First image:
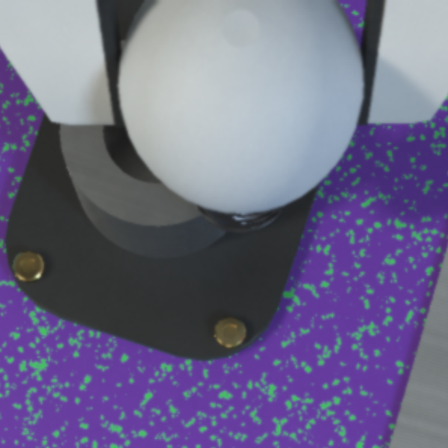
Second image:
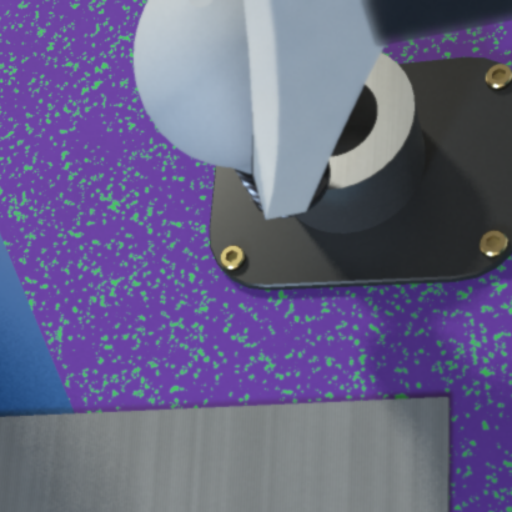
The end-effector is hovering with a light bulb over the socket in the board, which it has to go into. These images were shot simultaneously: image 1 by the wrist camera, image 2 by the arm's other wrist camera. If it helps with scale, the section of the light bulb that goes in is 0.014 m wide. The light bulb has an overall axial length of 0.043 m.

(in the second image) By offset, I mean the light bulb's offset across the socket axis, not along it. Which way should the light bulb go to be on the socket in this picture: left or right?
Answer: right

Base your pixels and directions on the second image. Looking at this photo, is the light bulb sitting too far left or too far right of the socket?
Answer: It's sitting too far left.

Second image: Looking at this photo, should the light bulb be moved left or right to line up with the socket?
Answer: It should be moved right.

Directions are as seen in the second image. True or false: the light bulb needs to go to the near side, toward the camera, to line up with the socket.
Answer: False
